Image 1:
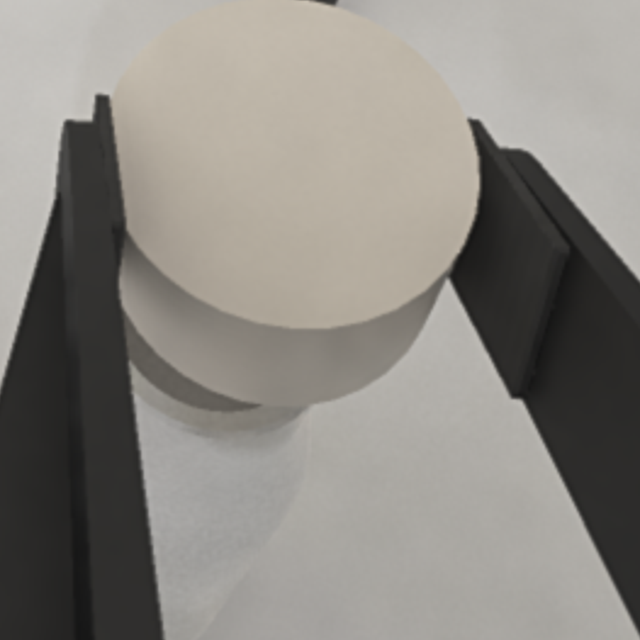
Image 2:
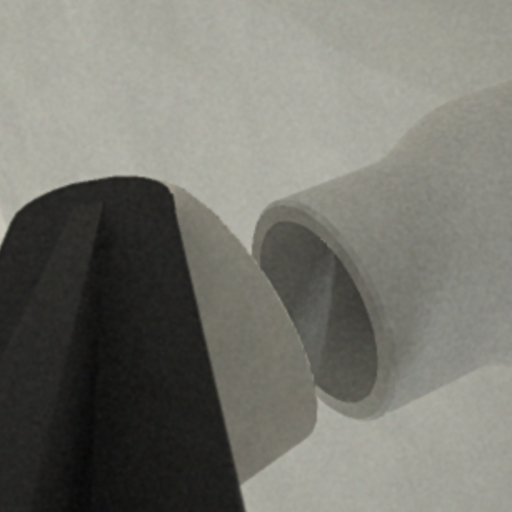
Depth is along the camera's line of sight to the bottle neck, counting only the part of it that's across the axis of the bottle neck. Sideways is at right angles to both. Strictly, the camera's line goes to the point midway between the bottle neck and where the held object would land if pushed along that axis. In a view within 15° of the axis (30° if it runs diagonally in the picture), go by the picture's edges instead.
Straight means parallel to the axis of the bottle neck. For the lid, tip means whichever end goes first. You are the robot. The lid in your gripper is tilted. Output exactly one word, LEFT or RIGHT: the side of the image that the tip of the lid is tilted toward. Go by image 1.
RIGHT
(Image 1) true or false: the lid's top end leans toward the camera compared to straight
true
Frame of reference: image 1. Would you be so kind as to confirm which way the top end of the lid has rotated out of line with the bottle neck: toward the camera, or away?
Toward
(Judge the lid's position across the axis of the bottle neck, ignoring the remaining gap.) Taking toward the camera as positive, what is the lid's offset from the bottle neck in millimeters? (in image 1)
-4.0 mm
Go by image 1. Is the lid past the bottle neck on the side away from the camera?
Yes
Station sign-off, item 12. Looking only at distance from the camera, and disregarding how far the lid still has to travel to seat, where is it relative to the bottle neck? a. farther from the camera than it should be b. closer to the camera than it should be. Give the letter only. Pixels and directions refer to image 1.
a
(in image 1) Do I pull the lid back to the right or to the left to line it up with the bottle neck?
left
